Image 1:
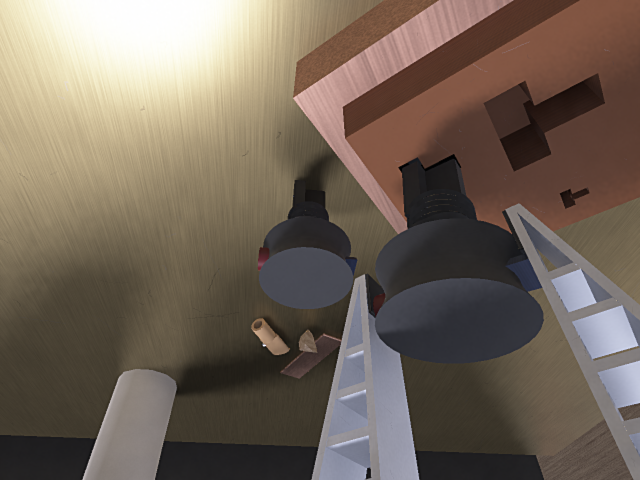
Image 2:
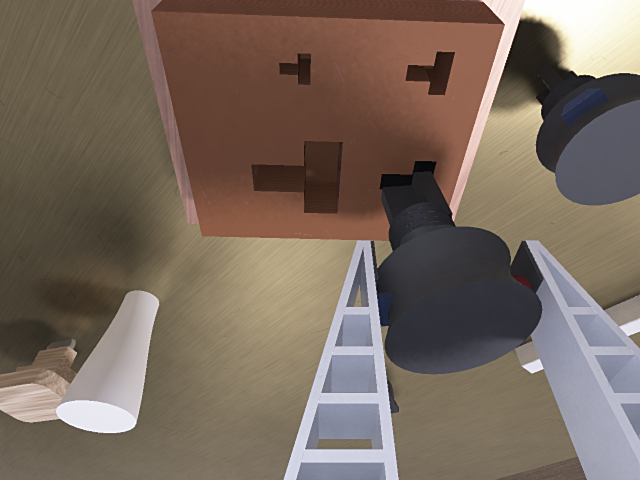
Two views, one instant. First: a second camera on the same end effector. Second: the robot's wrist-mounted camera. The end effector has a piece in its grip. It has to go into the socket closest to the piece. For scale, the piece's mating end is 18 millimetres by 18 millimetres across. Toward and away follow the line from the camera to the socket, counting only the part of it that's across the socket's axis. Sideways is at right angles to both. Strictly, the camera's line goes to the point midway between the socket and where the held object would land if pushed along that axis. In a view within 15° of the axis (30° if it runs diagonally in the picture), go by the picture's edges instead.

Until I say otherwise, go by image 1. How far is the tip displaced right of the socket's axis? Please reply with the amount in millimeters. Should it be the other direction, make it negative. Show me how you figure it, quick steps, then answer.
Tip at (434,173), socket at (433,173)
Gap along the axis ≈ 3.2 mm
Pushed straight in, it lands at (433,168)
Its miss has a component of 1.4 px right
Scale that way ≈ 2.73 px/mm
Offset = 1.4 / 2.73 = 0.5 mm
Answer: 0.5
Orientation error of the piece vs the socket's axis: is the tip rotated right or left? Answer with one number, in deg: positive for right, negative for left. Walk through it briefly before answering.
Tip at (434,173)
50 mm back along its center line: (449,281)
If it were straight, that would be at (467,274)
The difference has a component of 19.2 px left
At about 3.53 px/mm, that's 19.2 / 3.53 = 5.4 mm
Its rear end leans asin(5.4 / 50) = 6° that way, so its tip points right
Answer: 6
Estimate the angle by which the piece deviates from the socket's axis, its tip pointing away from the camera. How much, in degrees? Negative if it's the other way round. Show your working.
If it were straight, the piece would be seen about 38° from end-on
It's seen about 40° from end-on
Its rear end leans 40 - 38 = 2° away from the camera, so its tip points towards the camera
Answer: -2
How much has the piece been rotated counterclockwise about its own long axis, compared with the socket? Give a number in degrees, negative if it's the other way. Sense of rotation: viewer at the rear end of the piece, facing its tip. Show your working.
Across its tip, its midline runs from (414,182) to (456,163)
Matched to the socket, that would run from (413,182) to (456,164)
So it's rolled about 2° counterclockwise
Answer: 2
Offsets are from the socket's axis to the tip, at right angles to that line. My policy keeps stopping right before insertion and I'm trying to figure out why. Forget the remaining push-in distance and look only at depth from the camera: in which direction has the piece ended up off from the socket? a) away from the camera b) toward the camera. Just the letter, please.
b
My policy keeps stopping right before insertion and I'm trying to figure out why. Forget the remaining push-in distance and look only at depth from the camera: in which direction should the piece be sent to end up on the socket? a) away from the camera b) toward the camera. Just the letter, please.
a
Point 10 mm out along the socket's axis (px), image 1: (438,189)
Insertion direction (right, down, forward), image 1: [0.00, -0.70, 0.71]
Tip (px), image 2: (404,191)
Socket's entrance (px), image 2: (405,182)
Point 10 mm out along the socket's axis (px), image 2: (409,198)
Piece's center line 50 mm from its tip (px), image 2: (444,290)
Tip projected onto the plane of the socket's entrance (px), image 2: (402,186)
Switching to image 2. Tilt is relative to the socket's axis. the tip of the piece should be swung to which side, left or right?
right
